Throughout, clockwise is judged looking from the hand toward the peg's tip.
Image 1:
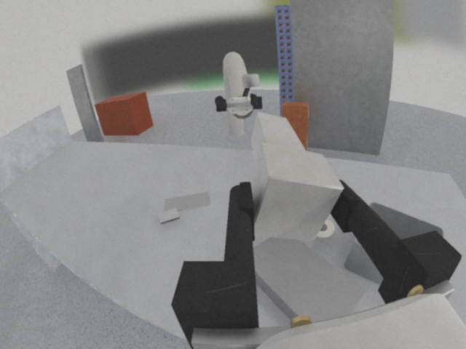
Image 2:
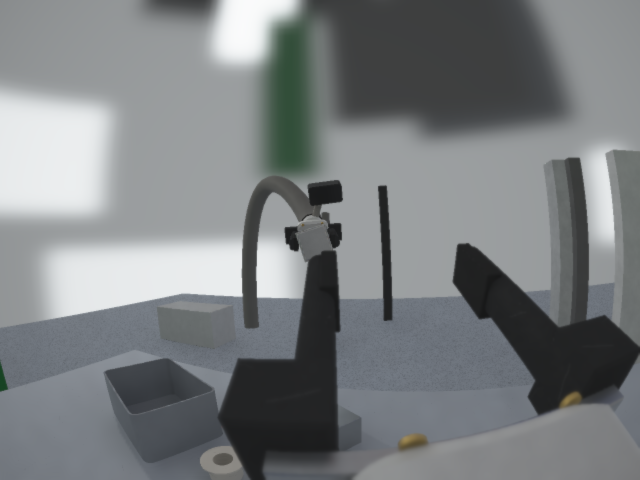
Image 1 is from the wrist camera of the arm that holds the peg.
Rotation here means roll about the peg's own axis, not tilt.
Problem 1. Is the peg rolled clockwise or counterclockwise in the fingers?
clockwise

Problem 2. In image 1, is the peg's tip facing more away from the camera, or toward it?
away

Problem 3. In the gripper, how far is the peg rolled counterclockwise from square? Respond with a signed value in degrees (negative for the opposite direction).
-14
